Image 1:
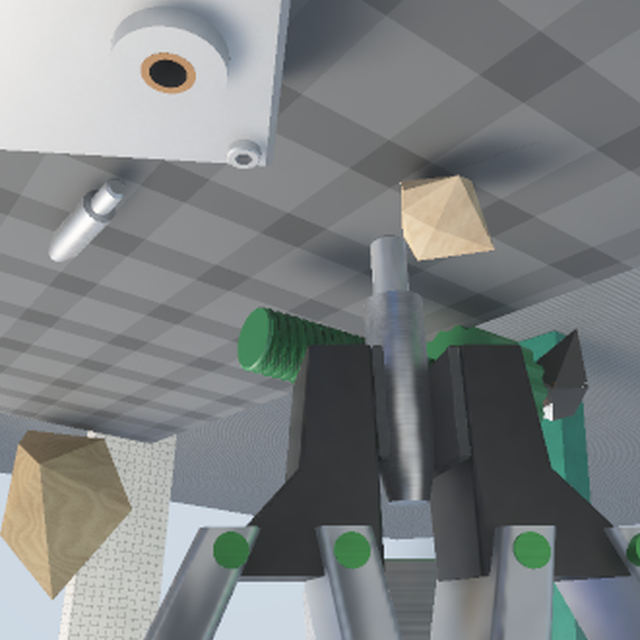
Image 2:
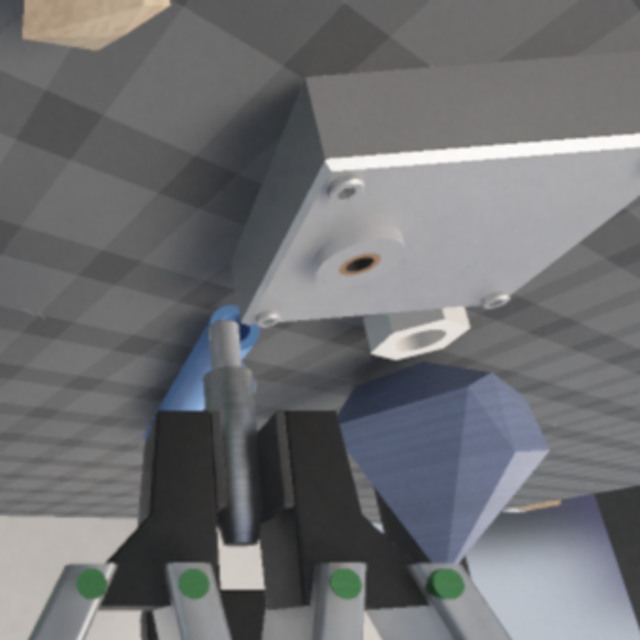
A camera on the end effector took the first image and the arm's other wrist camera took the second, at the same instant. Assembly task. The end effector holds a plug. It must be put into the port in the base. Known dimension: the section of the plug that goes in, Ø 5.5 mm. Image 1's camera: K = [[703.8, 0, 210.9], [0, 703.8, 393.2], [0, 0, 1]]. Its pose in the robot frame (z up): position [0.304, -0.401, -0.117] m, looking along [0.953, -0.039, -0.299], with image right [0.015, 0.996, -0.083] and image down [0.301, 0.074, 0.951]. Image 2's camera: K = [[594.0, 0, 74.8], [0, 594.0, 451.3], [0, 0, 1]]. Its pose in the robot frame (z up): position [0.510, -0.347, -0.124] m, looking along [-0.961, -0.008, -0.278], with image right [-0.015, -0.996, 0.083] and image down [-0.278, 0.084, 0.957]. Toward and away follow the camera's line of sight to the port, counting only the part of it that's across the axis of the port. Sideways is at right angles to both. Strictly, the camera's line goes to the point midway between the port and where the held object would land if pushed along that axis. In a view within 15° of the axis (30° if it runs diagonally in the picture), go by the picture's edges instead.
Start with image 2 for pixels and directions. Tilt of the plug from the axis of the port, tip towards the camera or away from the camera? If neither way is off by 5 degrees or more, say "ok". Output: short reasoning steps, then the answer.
If it were straight, the plug would be seen about 64° from end-on
It's seen about 62° from end-on
Its back end leans 64 - 62 = 2° towards the camera, so its tip points away from the camera
Final answer: ok
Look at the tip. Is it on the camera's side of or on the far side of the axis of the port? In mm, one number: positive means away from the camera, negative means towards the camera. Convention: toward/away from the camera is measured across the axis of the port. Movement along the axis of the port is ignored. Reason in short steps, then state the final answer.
Image 2: tip at (222, 323), port at (359, 264)
Image 1: tip at (387, 240), port at (168, 73)
Let g be the gap along the axis, d the offset away from image 2's camera, and s the offset to the right in image 2
s ≈ -28.0 mm
In image 2 it looks 2.5 mm out along the axis: 0.88 g + 0.47 d + 0.05 s = 2.5
In image 1 it looks 18.7 mm out along the axis: 0.75 g - 0.55 d + 0.37 s = 18.7
Solving: g = 18.9 mm, d = -27.1 mm
Final answer: -27.1
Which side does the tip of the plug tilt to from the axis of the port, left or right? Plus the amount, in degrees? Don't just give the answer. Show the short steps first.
Tip at (222, 323)
30 mm back along its center line: (234, 474)
If it were straight, that would be at (248, 473)
The difference has a component of 12.1 px left
At about 5.73 px/mm, that's 12.1 / 5.73 = 2.1 mm
Its back end leans asin(2.1 / 30) = 4° that way, so its tip points right
Final answer: Right, 4 degrees
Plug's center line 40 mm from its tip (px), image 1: (407, 485)
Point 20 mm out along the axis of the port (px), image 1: (154, 185)
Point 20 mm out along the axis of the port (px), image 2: (379, 345)
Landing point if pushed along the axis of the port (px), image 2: (208, 241)
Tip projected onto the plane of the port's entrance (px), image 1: (388, 143)
